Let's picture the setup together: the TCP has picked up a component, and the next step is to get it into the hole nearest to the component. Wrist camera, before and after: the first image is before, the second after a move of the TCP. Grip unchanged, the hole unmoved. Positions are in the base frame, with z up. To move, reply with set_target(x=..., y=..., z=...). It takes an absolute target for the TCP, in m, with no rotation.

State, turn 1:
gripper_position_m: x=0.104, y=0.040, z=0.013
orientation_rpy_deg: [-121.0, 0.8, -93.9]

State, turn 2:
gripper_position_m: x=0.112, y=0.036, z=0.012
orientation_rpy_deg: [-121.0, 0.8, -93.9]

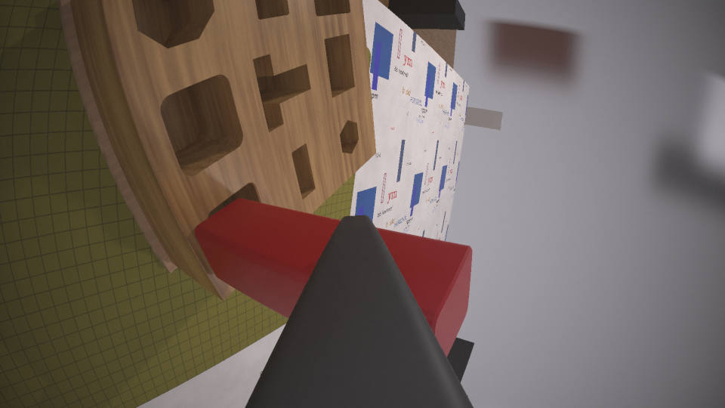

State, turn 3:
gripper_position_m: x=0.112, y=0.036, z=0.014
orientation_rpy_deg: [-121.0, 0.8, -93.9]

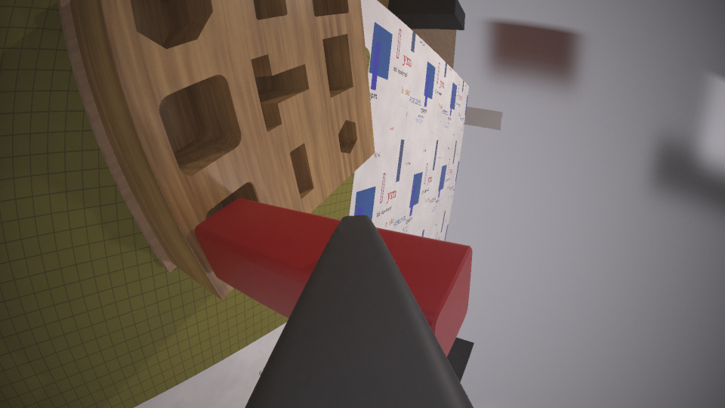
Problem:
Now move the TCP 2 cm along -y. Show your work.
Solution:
Now at x=0.112, y=0.036, z=0.014
Move by x=0.000, y=-0.020, z=0.000
x: 0.112 + 0.000 = 0.112
y: 0.036 - 0.020 = 0.016
z: 0.014 + 0.000 = 0.014
Answer: set_target(x=0.112, y=0.016, z=0.014)
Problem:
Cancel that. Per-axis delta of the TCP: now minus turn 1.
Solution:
x=0.008, y=-0.004, z=0.001
